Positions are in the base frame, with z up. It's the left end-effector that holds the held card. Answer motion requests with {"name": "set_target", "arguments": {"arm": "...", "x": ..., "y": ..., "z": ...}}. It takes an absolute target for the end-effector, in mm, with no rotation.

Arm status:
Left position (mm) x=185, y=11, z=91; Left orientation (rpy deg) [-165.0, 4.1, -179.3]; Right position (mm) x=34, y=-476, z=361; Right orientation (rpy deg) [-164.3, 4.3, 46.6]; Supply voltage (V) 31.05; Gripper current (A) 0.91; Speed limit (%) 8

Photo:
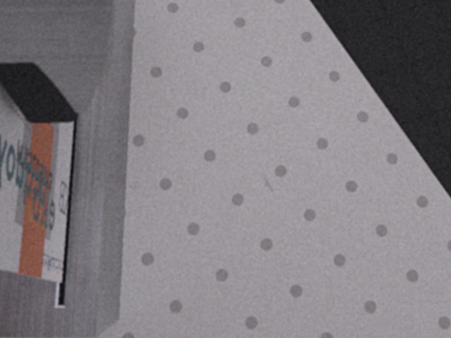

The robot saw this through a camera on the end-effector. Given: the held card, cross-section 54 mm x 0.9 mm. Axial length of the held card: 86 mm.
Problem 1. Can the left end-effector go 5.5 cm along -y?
{"name": "set_target", "arguments": {"arm": "left", "x": 185, "y": -44, "z": 91}}
